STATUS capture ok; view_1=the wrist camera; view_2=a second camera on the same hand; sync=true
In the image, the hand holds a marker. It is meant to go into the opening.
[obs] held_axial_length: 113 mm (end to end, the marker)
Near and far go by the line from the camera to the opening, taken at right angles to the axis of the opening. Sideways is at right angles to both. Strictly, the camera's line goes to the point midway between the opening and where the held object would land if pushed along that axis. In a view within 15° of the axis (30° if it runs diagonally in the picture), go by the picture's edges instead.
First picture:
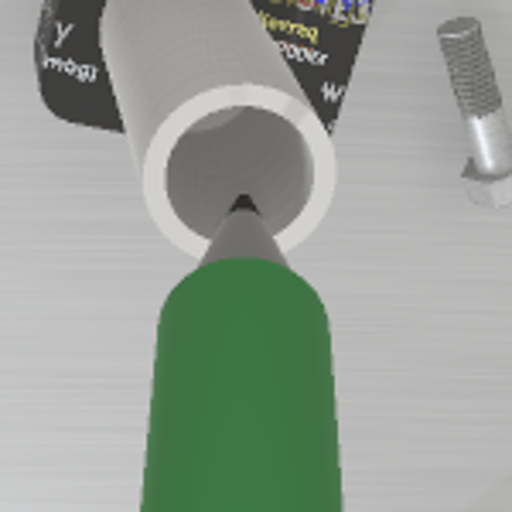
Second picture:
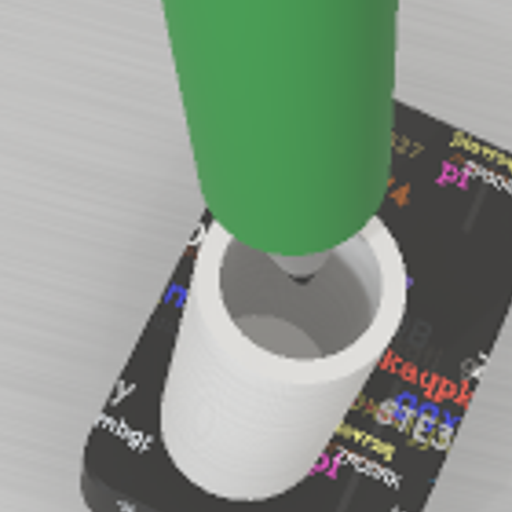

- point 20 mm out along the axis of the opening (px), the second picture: [326, 219]
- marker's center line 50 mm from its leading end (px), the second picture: [288, 94]
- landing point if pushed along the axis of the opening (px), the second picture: [296, 290]
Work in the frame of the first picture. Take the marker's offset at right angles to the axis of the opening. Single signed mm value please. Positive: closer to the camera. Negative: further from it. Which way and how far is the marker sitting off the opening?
-1
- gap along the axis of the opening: 5 mm
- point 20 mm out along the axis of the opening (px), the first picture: [267, 241]
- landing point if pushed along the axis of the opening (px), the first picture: [237, 185]
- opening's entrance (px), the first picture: [240, 176]
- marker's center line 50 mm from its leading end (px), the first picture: [243, 416]
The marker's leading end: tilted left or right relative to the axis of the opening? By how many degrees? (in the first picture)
right, 9°
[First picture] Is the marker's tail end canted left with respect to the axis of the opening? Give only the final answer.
yes
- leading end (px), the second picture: [302, 277]
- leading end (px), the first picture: [243, 200]
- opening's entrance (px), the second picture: [301, 281]
